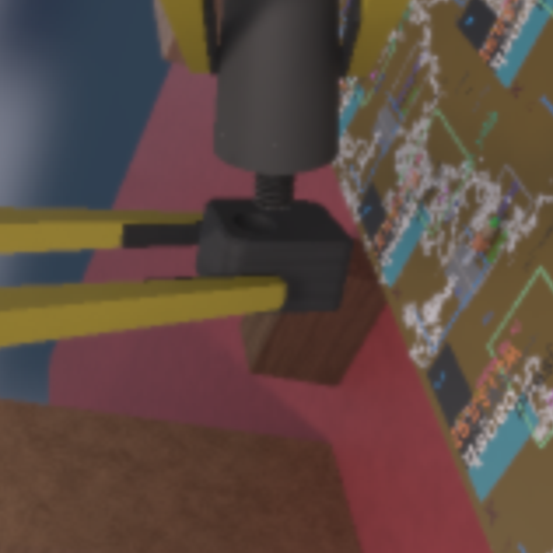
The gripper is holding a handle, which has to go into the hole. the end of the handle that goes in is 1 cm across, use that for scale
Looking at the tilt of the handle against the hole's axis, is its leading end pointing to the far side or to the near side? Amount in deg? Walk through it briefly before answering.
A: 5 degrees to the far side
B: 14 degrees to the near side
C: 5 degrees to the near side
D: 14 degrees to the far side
If it were straight, the handle would be seen about 68° from end-on
It's seen about 63° from end-on
Its tail end leans 68 - 63 = 5° to the near side, so its leading end points to the far side
Final answer: A

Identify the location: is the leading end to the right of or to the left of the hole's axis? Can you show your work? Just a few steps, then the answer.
Leading end at [274, 201], hole at [254, 222]
Gap along the axis ≈ 6.4 mm
Pushed straight in, it lands at [269, 226]
Its miss has a component of 15.0 px right
Scale that way ≈ 4.15 px/mm
Offset = 15.0 / 4.15 = 3.6 mm
Final answer: right

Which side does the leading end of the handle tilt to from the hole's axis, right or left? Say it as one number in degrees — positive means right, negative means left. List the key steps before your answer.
Leading end at [274, 201]
30 mm back along its center line: [278, 83]
If it were straight, that would be at [296, 82]
The difference has a component of 17.8 px left
At about 4.35 px/mm, that's 17.8 / 4.35 = 4.1 mm
Its tail end leans asin(4.1 / 30) = 8° that way, so its leading end points right
Final answer: 8
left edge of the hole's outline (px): [232, 218]
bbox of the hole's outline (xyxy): [233, 213, 276, 232]
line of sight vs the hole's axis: 67 degrees
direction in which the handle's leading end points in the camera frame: [-0.04, 0.95, 0.32]
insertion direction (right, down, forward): [-0.18, 0.96, 0.23]
